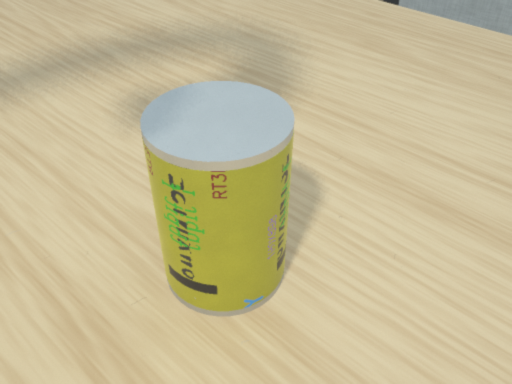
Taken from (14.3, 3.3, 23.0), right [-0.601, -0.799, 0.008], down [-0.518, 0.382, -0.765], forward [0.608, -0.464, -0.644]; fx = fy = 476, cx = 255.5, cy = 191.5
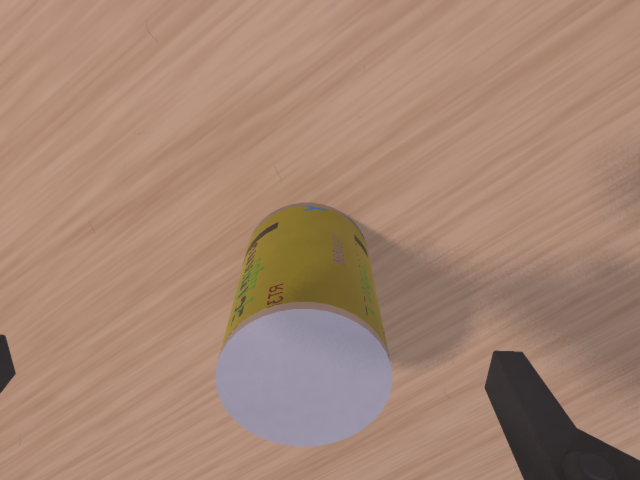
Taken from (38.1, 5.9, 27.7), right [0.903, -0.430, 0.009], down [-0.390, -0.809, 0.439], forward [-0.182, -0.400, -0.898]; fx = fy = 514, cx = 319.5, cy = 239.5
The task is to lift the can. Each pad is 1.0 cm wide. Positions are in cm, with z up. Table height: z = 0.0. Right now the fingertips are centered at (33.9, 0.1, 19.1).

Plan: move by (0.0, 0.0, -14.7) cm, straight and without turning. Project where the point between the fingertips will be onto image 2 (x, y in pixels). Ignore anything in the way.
(287, 156)

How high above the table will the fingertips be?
4.4 cm

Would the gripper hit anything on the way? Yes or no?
No
